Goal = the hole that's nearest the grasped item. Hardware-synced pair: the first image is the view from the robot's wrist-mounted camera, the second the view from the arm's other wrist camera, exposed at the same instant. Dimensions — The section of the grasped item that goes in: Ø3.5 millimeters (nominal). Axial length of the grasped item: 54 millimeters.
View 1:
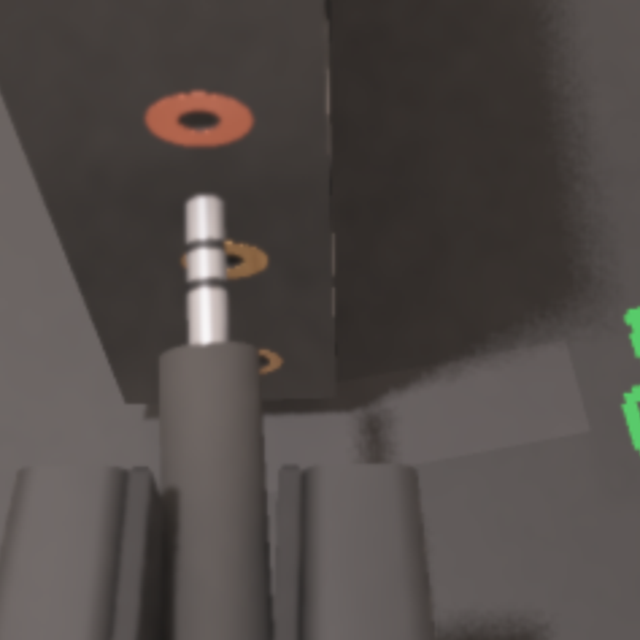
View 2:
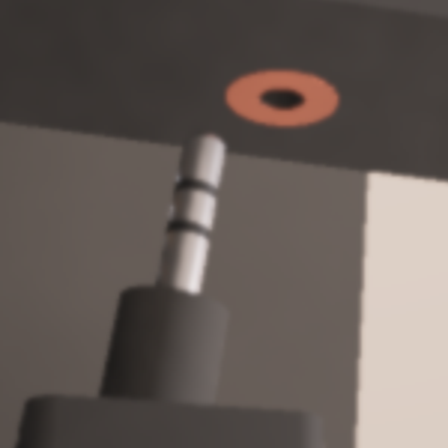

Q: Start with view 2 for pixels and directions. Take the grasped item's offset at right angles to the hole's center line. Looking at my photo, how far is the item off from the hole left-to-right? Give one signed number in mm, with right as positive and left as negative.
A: -6 mm
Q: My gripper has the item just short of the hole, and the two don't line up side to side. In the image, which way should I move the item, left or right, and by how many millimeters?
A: Right, 6 mm
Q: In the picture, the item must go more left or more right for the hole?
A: More right
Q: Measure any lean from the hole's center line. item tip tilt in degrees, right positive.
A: 6
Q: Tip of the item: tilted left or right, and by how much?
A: Right by 6°
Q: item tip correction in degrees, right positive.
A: -6
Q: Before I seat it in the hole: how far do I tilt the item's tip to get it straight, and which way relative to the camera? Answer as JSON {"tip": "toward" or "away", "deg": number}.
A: {"tip": "away", "deg": 2}
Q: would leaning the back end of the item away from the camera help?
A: no
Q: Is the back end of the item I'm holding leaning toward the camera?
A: No.
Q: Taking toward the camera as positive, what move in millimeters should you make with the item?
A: -1 mm
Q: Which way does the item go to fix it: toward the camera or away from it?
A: Away from the camera, 1 mm.
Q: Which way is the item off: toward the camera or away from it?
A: Toward the camera, 1 mm.
